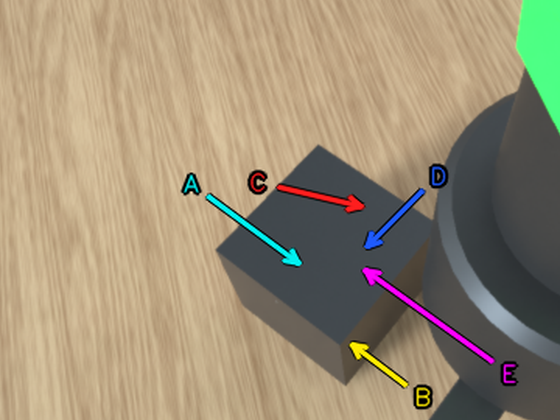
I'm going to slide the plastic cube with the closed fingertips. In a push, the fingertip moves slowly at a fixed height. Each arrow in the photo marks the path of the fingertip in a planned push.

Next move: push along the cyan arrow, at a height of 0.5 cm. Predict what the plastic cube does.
It slides along with almost no turn.
